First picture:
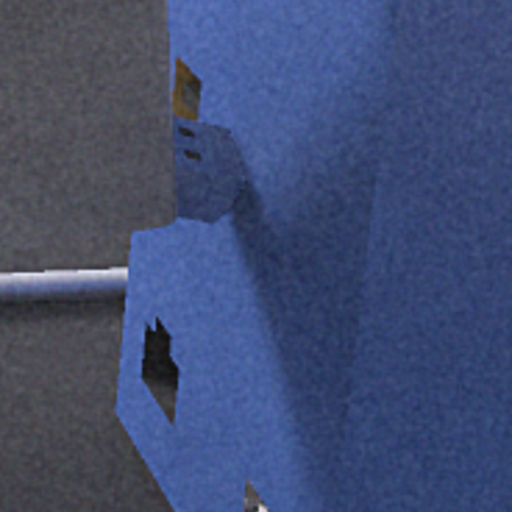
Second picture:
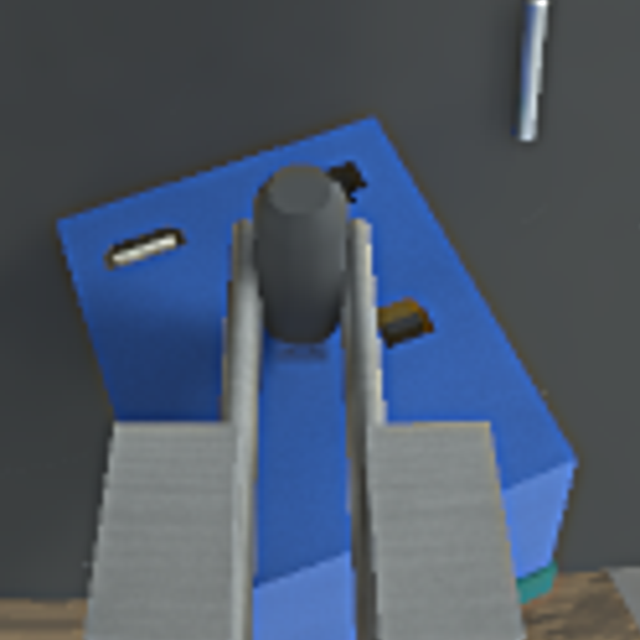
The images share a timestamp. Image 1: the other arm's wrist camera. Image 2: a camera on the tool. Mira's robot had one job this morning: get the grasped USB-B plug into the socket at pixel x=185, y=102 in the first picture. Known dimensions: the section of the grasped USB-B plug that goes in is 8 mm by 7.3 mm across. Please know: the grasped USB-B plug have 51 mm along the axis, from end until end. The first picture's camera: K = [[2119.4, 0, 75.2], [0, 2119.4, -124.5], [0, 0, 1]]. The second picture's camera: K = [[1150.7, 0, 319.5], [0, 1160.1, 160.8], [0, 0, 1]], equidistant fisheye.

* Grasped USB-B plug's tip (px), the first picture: (224, 180)
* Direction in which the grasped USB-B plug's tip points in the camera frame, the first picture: [0.91, 0.24, 0.34]
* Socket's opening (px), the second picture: (402, 320)
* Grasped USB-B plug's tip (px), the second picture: (301, 340)
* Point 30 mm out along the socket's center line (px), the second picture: (400, 200)
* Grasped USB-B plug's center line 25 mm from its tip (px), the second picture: (300, 277)
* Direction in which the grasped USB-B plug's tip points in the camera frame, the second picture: [-0.01, 0.50, 0.87]
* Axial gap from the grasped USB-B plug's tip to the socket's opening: 1.2 mm
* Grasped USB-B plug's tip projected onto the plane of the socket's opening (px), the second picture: (301, 344)
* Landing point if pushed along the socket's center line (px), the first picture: (235, 180)
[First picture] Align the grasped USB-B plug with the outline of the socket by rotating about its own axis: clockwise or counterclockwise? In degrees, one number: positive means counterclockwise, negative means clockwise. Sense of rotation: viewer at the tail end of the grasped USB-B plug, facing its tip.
+21
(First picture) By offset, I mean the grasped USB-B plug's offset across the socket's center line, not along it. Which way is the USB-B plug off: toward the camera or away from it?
Toward the camera, 14.7 mm.
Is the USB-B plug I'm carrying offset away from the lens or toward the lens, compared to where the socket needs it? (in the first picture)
It's offset toward the lens.
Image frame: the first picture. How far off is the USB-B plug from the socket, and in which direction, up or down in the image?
8.4 mm down
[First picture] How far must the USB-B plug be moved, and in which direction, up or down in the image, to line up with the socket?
8.4 mm up
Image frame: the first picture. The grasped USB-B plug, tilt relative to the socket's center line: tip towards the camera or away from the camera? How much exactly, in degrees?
Away, 6 degrees
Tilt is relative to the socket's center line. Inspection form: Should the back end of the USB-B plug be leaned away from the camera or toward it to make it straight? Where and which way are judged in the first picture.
The back end should be leaned 6° away from the camera.
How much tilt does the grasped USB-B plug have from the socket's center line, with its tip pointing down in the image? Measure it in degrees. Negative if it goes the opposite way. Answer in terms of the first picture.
+13
